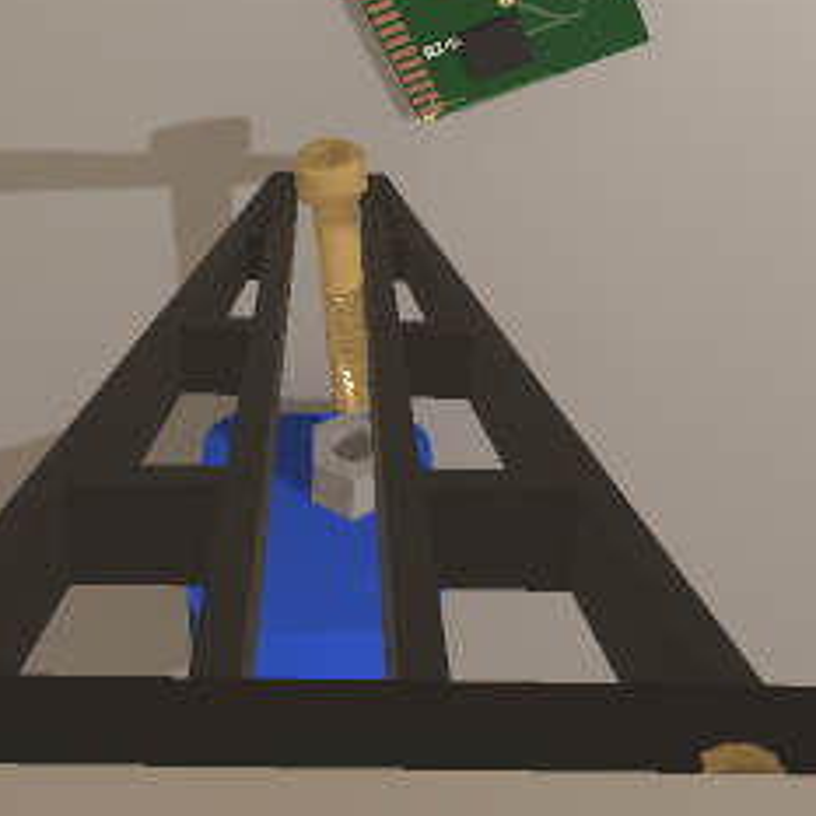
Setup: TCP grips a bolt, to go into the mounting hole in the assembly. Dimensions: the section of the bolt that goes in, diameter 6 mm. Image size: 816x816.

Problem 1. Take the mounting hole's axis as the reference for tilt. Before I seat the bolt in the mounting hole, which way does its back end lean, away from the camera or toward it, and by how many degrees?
Away from the camera, by 5.3 degrees.

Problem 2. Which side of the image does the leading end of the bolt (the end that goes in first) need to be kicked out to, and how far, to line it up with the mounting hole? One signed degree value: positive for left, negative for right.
6.2°

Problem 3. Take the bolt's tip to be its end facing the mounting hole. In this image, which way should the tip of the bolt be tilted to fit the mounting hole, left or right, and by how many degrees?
Left, 6.2 degrees

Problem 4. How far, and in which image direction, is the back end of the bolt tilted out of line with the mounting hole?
6.2° to the left
